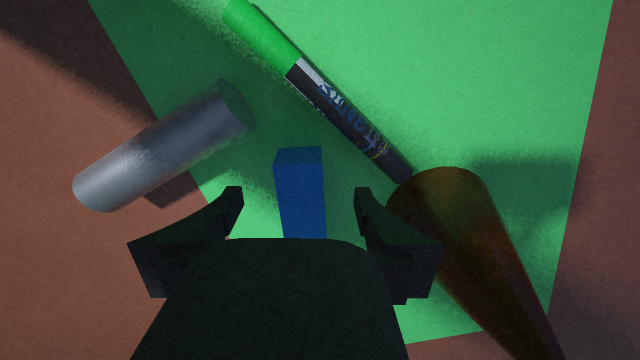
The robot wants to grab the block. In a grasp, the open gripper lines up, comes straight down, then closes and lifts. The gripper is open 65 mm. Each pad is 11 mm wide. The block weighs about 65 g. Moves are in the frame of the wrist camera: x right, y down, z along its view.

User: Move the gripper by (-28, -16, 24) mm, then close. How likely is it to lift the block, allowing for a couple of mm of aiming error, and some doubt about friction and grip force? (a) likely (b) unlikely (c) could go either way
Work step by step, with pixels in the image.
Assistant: Open fingertips: (213, 170) and (307, 171)
Their height above the table: 7 mm
Way in: a finger hits the block at (321, 179).
Answer: b
